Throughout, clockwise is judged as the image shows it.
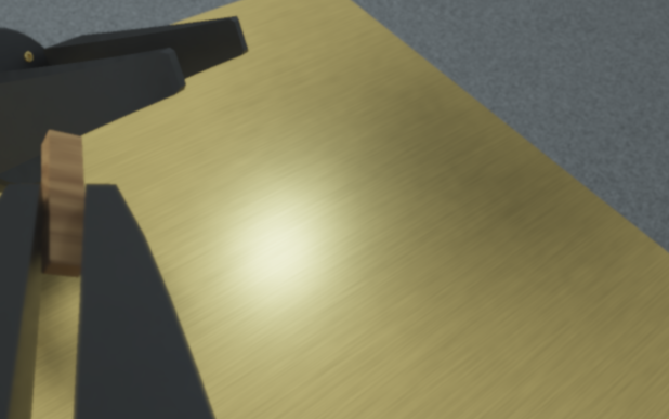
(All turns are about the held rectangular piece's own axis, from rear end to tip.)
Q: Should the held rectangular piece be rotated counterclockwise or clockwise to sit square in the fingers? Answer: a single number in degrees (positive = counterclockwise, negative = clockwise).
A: 22.3

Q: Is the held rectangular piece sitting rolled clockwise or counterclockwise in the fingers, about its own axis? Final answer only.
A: Clockwise
